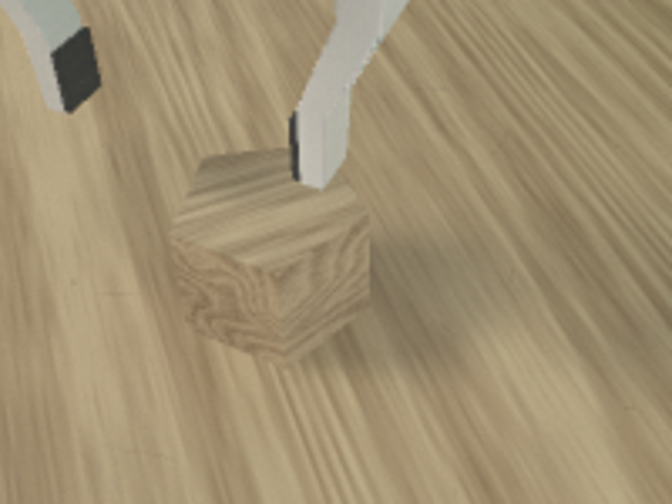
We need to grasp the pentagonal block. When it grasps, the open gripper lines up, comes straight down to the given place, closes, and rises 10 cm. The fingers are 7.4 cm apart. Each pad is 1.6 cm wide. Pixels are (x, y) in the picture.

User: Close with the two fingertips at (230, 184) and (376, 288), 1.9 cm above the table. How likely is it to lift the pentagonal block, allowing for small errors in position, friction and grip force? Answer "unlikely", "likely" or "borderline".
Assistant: likely
